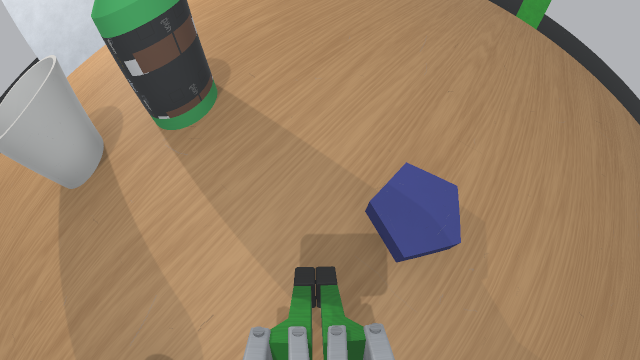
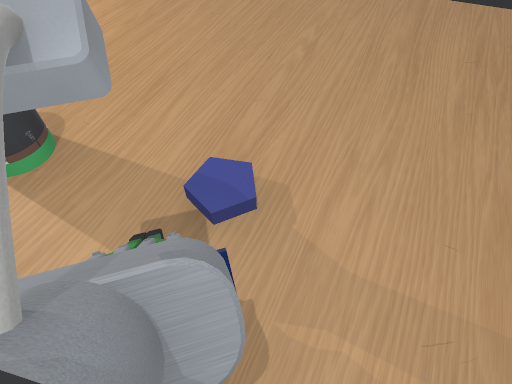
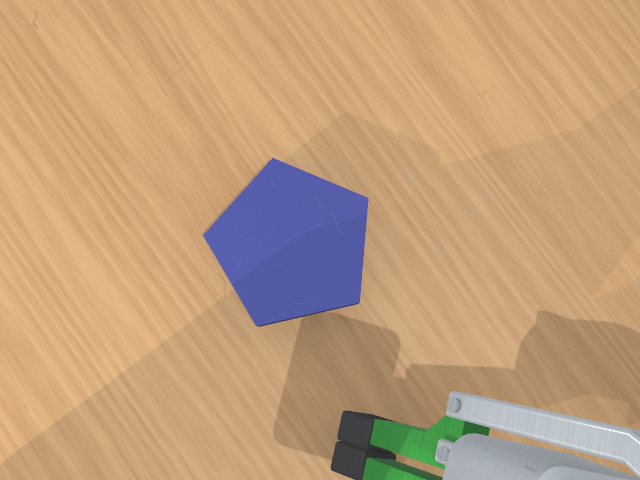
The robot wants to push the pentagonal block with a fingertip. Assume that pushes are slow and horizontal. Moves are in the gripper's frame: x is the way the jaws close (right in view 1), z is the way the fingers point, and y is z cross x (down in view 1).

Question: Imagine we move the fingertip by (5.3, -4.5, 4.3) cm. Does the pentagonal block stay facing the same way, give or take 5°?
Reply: No
